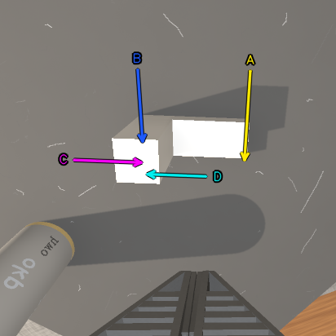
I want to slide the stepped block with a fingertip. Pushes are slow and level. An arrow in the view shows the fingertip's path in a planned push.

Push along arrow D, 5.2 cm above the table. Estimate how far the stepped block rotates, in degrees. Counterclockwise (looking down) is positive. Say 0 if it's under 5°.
-26
